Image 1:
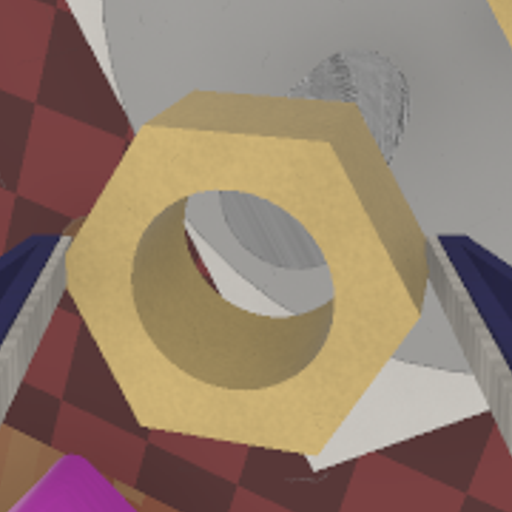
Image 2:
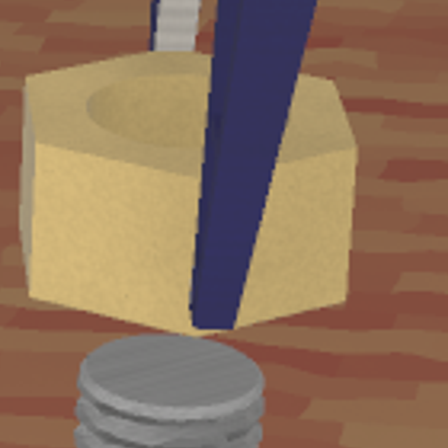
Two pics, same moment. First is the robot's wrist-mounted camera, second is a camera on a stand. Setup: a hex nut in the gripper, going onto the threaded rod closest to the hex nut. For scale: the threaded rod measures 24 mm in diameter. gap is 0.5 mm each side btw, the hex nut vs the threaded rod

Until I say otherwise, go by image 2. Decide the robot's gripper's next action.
It's lined up and straight, so push it straight on.
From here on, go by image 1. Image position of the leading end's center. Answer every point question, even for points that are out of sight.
(269, 231)
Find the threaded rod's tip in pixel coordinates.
(290, 199)
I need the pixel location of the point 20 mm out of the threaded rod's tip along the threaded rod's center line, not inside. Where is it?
(259, 245)
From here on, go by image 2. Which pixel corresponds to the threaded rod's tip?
(172, 370)
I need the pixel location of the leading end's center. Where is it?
(179, 264)
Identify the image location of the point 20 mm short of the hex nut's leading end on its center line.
(187, 114)
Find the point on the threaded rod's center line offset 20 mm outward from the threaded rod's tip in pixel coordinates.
(181, 223)
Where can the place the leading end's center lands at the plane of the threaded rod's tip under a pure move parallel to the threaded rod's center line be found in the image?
(172, 370)
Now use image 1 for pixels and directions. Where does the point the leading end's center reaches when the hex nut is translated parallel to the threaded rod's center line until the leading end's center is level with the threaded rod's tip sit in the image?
(291, 199)
